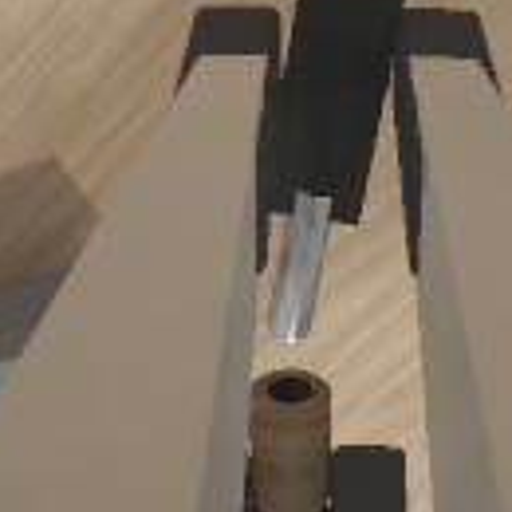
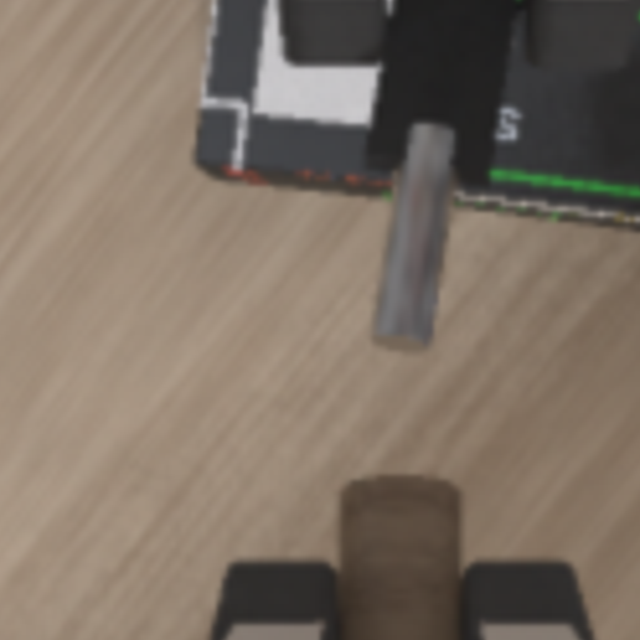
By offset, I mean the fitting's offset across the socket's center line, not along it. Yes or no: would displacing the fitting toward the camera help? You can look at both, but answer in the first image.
No

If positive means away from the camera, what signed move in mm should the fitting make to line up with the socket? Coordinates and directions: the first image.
+3.6 mm

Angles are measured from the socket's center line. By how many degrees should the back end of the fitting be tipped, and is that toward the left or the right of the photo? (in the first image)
9°, toward the left.

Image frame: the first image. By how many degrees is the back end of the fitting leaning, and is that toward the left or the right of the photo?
9°, toward the right.
